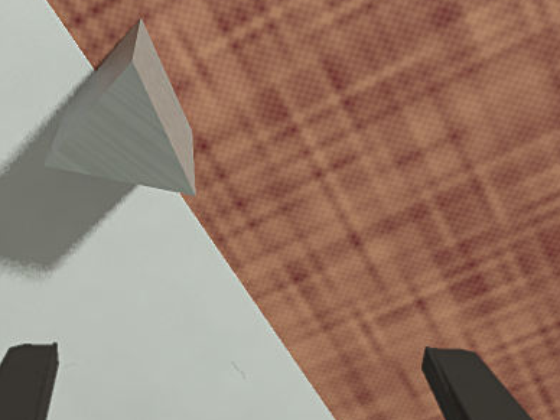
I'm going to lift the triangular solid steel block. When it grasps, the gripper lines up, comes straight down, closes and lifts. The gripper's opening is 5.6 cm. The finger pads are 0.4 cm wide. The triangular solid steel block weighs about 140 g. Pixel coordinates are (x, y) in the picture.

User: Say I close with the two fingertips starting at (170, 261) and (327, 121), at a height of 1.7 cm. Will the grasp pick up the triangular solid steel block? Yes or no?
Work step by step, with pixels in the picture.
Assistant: Way in: clear.
Between the pads: nothing. They close 1.5 cm to the side of it.
Answer: No
